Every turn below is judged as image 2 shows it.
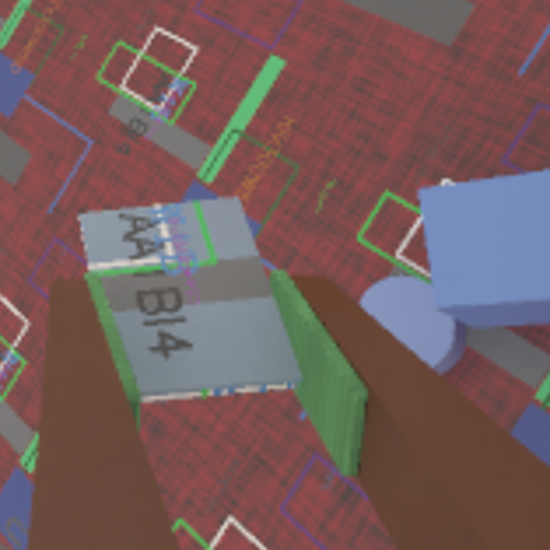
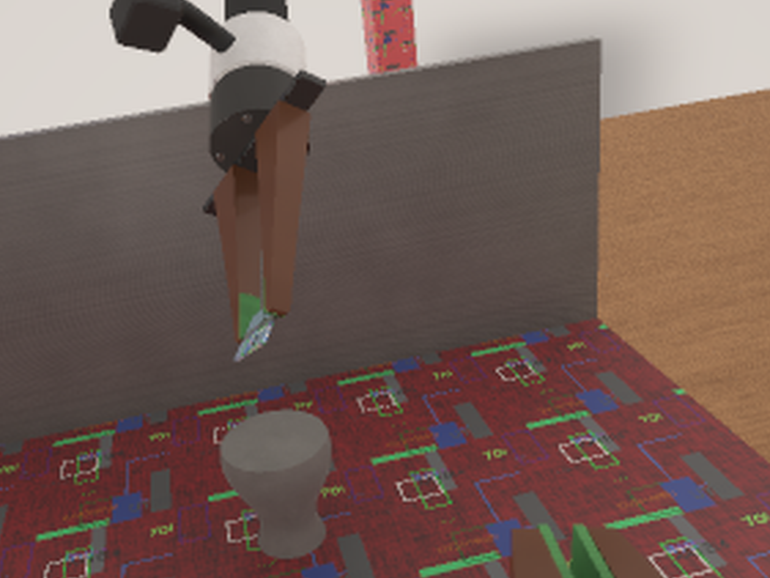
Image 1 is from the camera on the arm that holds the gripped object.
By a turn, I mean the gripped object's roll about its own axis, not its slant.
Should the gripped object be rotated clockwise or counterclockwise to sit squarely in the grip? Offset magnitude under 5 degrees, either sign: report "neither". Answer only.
counterclockwise
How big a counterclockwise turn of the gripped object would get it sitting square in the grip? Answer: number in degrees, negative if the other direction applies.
8.0
